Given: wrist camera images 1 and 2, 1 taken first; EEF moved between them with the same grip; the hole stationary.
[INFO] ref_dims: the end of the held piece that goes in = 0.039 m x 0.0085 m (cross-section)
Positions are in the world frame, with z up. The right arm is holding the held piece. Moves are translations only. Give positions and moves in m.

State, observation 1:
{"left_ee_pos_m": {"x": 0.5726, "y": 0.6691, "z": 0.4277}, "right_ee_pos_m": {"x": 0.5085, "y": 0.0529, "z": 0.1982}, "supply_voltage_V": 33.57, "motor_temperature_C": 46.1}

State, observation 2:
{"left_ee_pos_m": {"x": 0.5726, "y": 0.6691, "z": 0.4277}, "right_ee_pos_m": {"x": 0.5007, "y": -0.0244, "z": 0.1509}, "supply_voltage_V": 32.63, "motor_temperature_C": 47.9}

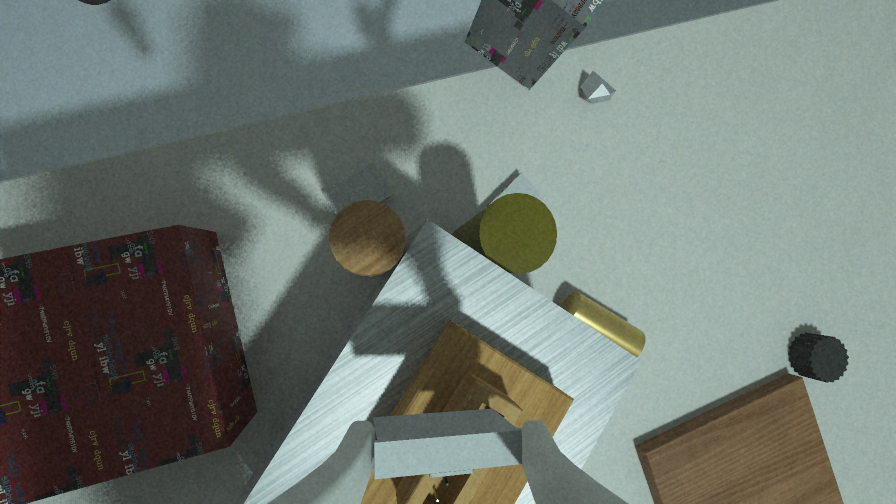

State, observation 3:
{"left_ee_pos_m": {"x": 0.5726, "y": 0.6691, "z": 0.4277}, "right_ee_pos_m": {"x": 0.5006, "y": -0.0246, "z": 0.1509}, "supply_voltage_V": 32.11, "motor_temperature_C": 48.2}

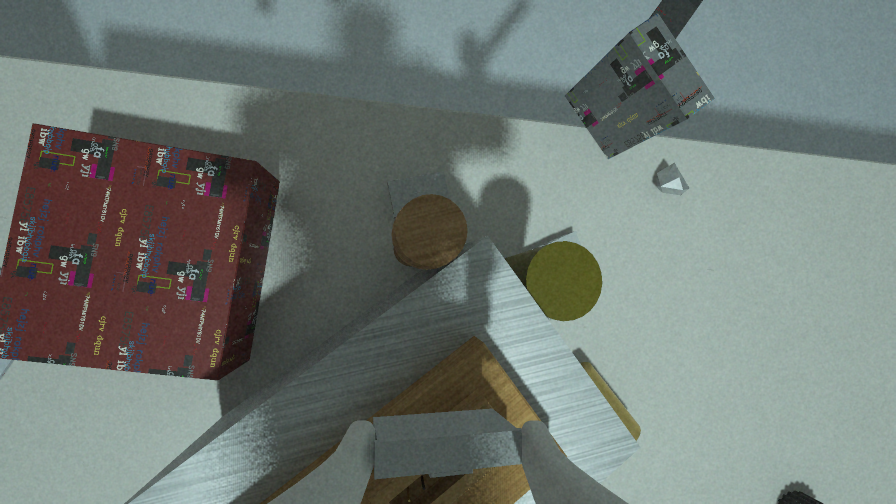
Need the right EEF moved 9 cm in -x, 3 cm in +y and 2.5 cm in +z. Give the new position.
{"x": 0.4106, "y": 0.0054, "z": 0.1759}

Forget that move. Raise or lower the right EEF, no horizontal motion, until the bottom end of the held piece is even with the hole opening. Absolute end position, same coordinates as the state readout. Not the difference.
{"x": 0.5006, "y": -0.0246, "z": 0.1477}

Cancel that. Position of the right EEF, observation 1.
{"x": 0.5085, "y": 0.0529, "z": 0.1982}

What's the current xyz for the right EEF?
{"x": 0.5006, "y": -0.0246, "z": 0.1509}
